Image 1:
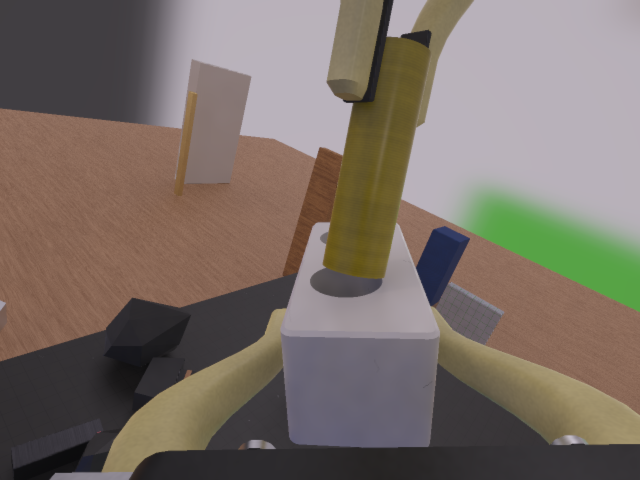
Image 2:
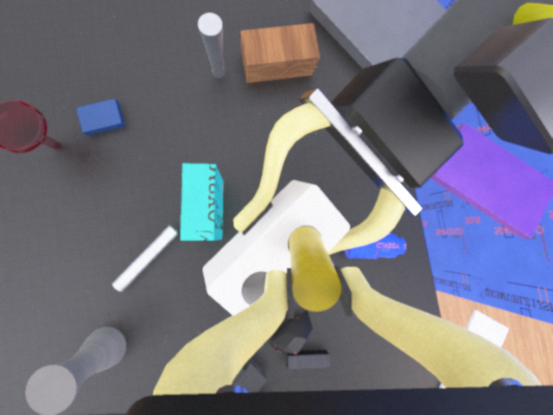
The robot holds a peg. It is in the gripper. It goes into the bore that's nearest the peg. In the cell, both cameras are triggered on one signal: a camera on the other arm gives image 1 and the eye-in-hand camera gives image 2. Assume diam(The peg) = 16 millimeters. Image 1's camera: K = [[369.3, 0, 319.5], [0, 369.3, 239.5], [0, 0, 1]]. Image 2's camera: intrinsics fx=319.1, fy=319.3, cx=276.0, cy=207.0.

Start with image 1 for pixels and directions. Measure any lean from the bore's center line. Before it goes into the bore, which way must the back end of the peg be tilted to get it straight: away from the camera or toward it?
The back end must be tilted 14° toward the camera.
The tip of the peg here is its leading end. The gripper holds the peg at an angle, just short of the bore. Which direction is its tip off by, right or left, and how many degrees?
Left, 11 degrees
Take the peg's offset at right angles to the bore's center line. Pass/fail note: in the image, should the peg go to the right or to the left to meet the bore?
To the left
